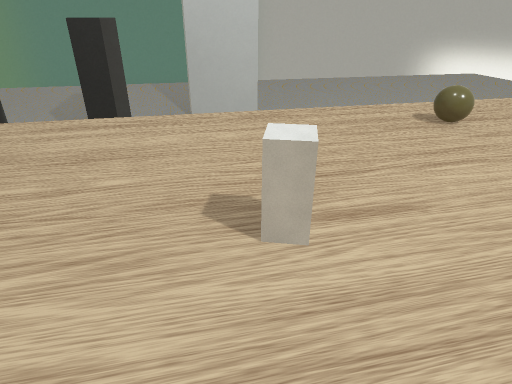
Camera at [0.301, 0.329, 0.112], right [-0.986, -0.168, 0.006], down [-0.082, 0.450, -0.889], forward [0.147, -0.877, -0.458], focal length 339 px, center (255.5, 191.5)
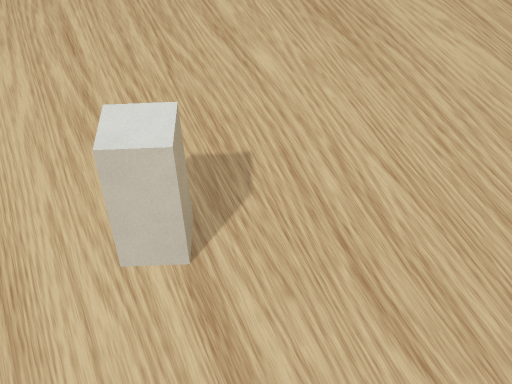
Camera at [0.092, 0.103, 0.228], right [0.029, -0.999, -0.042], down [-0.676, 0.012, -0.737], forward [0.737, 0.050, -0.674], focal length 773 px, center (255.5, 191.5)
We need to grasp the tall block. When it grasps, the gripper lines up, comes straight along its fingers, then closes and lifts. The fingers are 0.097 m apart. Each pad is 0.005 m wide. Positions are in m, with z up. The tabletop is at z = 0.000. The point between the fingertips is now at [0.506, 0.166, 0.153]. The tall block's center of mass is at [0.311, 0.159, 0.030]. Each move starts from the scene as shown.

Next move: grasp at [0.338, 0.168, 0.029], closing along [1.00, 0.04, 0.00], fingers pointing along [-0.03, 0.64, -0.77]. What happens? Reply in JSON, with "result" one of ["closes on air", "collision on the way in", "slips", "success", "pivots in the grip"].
{"result": "success"}

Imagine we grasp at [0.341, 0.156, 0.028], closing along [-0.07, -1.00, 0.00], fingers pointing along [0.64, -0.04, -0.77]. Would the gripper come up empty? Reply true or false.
false

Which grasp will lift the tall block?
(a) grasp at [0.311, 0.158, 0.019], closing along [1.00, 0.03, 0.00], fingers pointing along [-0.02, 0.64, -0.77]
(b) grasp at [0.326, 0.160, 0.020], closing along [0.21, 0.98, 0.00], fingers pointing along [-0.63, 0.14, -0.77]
(a)
